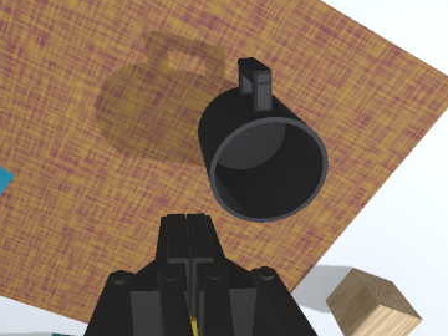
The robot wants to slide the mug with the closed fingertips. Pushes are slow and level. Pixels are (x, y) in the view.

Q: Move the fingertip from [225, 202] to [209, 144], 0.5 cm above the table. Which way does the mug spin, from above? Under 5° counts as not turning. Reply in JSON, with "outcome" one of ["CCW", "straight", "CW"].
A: {"outcome": "CW"}
